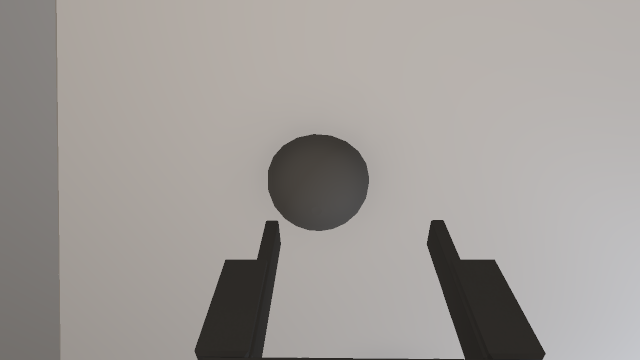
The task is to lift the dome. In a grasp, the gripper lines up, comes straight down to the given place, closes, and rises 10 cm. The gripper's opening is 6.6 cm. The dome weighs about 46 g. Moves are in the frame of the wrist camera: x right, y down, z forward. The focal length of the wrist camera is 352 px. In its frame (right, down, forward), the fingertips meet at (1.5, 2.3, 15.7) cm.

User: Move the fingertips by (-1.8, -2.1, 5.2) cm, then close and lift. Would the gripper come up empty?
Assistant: Yes
